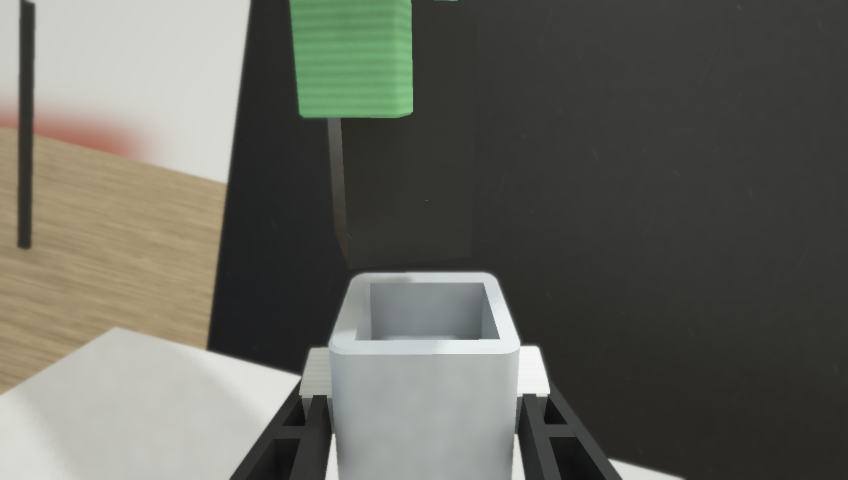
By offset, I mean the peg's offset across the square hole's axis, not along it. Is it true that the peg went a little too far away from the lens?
Yes

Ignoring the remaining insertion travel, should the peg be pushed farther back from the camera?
No.

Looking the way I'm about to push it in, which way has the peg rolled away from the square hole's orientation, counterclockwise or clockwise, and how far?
Counterclockwise, 16°.

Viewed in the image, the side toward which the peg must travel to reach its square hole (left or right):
Right

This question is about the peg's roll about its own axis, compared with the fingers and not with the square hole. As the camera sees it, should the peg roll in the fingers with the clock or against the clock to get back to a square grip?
with the clock
